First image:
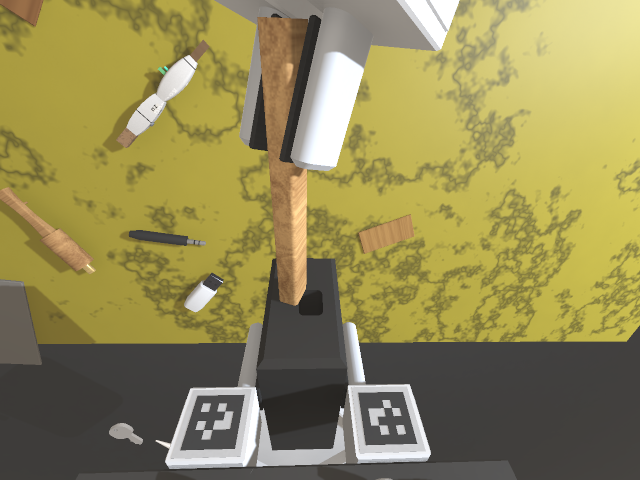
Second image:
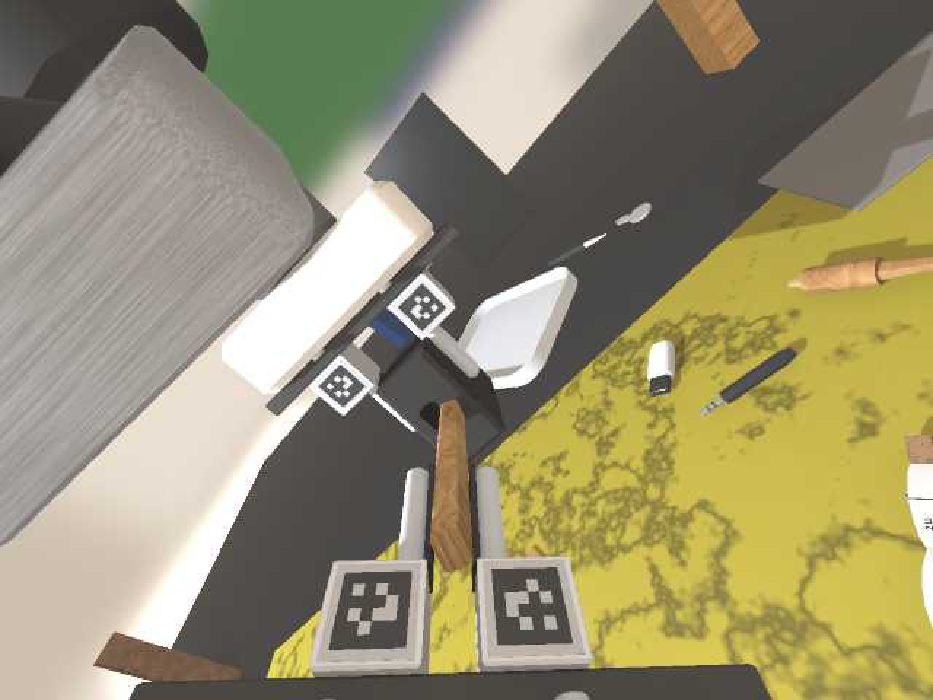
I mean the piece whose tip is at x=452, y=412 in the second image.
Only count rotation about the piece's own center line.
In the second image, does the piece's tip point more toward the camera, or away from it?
Away

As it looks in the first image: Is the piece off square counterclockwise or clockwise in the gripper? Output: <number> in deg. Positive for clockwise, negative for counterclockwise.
-23

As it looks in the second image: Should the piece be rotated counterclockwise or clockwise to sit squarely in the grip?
Clockwise

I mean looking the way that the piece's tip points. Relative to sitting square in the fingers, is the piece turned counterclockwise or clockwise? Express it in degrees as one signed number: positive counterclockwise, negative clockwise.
23

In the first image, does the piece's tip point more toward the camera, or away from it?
Away

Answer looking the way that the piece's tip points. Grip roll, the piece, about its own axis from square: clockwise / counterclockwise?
Counterclockwise
